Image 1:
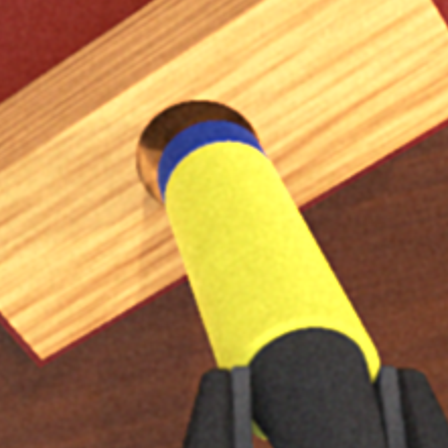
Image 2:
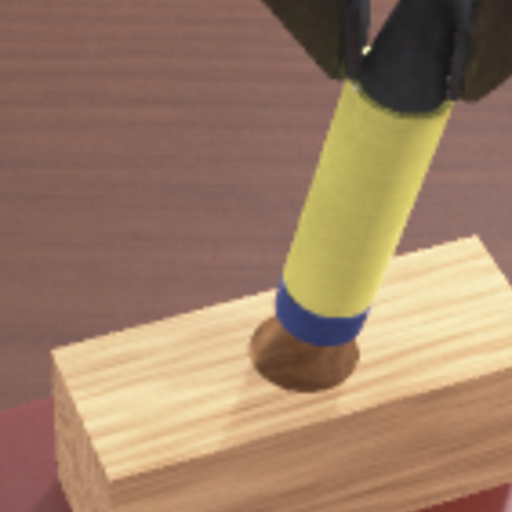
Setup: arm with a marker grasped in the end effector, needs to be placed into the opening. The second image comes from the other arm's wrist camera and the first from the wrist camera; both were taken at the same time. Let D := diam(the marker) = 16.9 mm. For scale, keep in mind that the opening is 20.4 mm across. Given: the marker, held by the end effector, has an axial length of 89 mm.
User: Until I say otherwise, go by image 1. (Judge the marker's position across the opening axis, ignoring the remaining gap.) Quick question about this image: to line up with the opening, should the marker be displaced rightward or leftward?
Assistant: It should be displaced leftward.
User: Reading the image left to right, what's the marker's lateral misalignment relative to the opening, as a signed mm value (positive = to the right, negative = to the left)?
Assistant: +1.7 mm
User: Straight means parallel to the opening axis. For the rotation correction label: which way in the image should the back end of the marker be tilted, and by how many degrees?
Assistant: Left, 8°
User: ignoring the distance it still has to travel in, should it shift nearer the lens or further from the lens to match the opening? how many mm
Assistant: further from the lens, 1.9 mm
